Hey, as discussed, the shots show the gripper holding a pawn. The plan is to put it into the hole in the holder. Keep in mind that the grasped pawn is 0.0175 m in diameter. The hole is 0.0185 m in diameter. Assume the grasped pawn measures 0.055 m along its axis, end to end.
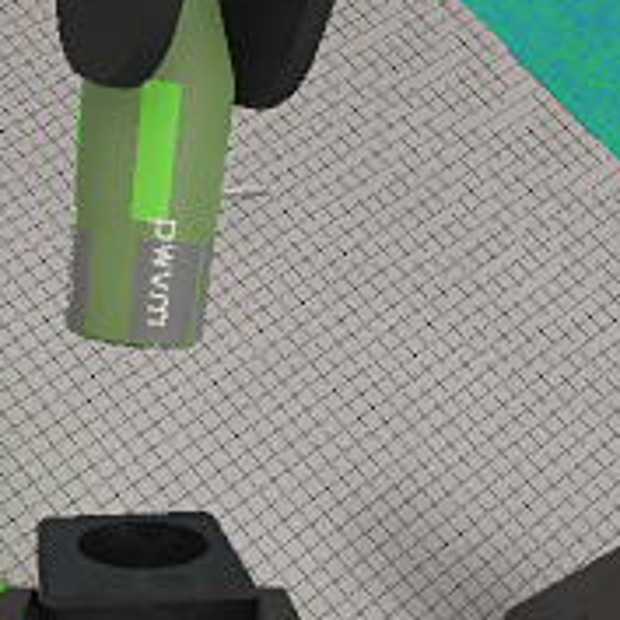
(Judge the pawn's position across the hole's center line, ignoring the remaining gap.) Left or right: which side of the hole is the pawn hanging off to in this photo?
left

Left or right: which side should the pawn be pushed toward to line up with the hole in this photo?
right

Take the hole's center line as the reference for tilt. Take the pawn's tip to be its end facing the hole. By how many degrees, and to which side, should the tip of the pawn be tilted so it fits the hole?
5.7° to the right
